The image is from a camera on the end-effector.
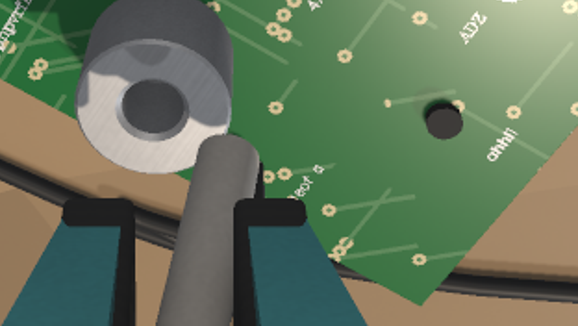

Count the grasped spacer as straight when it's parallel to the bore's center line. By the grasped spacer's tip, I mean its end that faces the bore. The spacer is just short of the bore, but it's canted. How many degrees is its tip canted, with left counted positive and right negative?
-7°
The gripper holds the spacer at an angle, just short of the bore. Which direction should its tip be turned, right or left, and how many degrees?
Left, 7 degrees
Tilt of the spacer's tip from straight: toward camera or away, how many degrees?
Toward, 10°
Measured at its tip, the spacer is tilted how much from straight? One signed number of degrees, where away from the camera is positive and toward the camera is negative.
-10°
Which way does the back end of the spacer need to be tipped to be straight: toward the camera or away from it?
The back end needs to be tipped toward the camera.
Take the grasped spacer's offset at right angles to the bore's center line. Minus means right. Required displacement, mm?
9.1 mm
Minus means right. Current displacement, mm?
-9.1 mm
